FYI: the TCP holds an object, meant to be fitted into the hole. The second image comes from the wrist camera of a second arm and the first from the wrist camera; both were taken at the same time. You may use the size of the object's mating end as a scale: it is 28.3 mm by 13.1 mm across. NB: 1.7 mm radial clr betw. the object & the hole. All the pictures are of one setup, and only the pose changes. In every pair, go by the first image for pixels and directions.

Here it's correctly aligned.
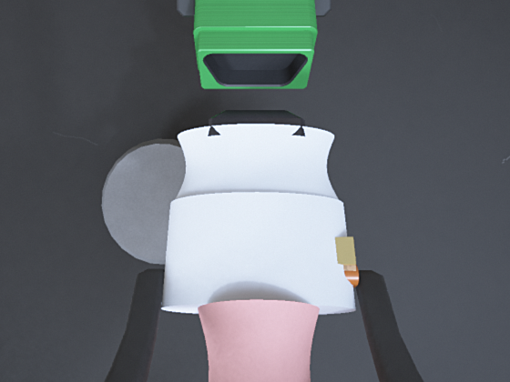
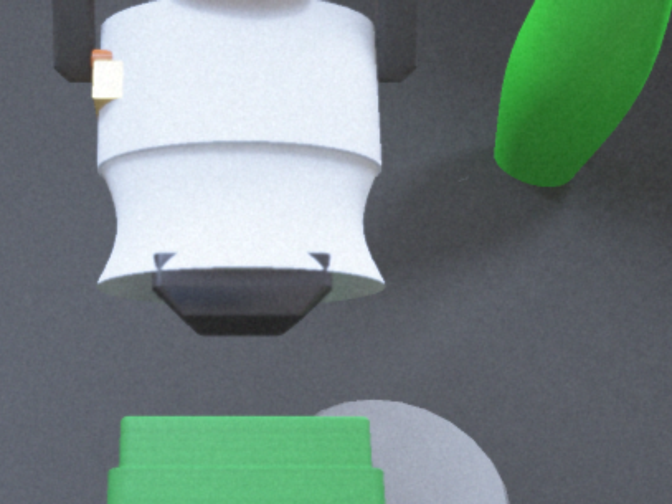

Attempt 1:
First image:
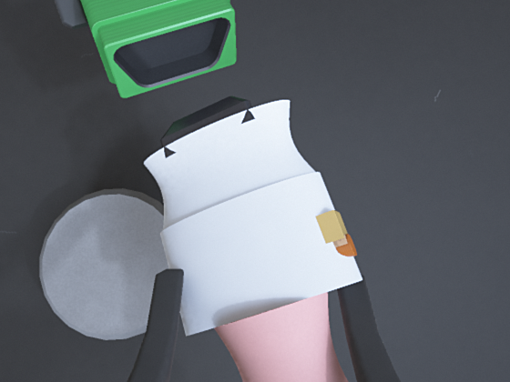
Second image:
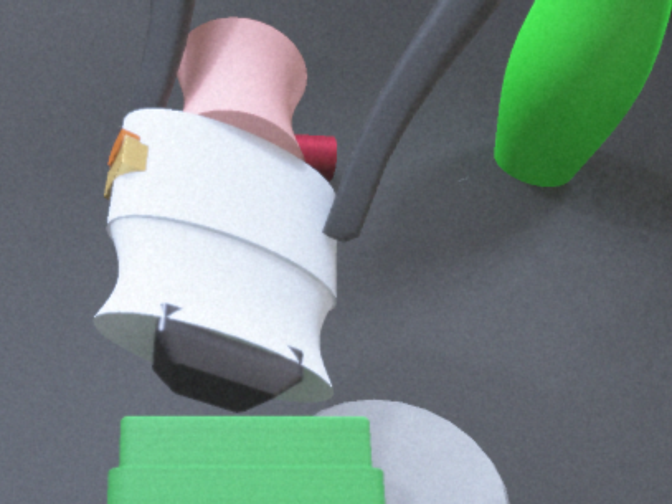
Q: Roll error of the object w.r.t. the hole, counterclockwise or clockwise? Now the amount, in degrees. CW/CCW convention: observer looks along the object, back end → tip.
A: Counterclockwise, 24.9 degrees

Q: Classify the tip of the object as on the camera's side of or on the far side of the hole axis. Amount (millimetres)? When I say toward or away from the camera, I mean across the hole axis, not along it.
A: Far side, 14.5 mm

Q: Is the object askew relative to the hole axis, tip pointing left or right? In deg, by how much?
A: Right, 7.0 degrees

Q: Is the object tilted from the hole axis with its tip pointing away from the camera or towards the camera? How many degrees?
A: Towards, 14.6 degrees
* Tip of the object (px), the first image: [207, 113]
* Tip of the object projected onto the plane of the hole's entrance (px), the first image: [194, 86]
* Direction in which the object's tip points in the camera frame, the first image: [-0.30, -0.91, 0.28]
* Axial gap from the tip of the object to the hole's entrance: 11.4 mm
